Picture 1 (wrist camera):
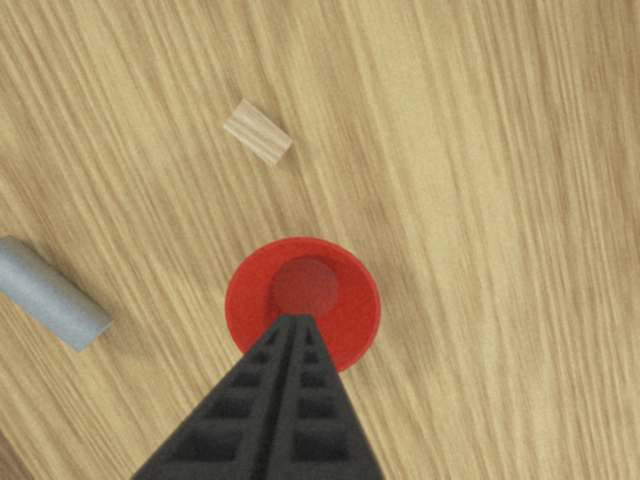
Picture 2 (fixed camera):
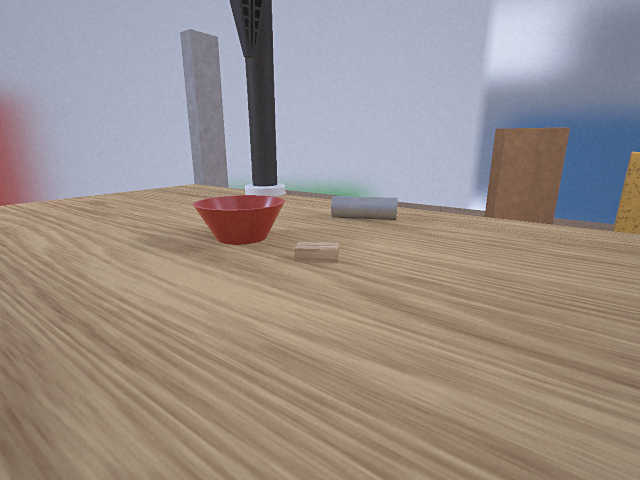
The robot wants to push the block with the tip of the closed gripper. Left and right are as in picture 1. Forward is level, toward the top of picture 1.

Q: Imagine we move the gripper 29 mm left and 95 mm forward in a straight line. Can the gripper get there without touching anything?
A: Yes
